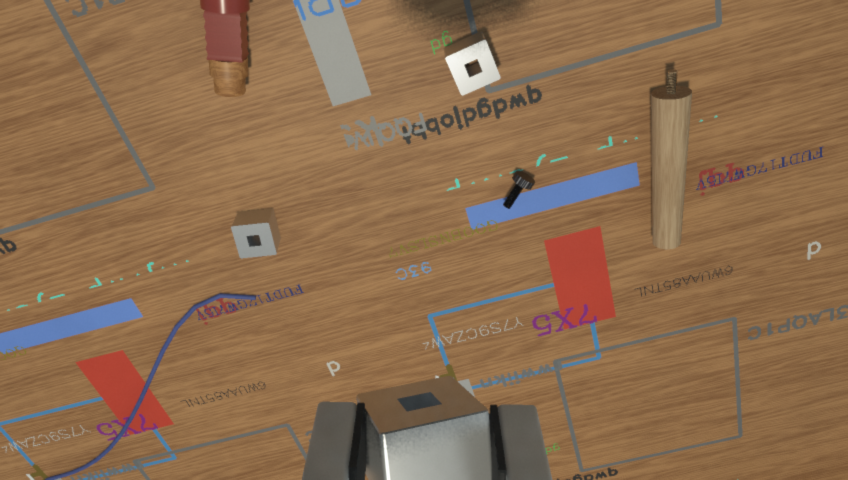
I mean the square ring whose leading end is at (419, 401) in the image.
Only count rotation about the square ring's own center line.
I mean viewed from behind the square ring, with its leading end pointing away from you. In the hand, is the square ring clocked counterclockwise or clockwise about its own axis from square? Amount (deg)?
17.5 degrees clockwise

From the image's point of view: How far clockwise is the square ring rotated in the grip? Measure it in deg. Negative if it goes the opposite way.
-17.5
